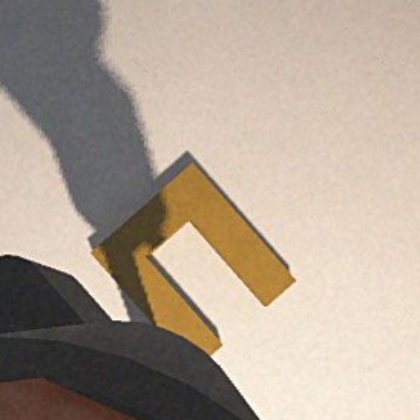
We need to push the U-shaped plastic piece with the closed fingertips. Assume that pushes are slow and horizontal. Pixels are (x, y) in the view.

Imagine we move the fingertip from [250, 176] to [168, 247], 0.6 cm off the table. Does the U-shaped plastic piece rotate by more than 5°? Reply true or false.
true
